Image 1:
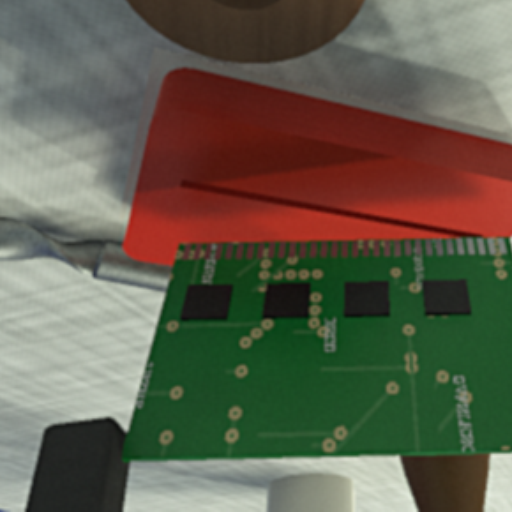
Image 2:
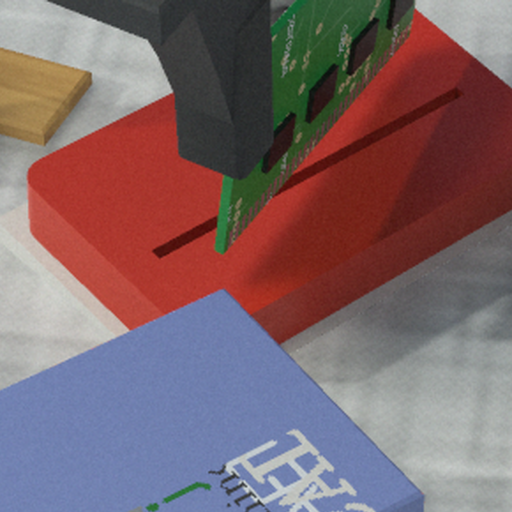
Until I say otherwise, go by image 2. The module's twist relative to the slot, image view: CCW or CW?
CCW

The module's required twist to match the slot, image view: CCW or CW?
CW

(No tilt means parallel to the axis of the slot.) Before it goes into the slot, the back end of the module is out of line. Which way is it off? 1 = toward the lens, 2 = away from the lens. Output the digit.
2

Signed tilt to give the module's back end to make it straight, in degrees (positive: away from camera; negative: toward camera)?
-2°

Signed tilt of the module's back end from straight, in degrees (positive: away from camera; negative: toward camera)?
+2°

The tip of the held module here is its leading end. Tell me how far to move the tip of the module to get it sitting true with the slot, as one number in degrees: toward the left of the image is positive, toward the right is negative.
-3°
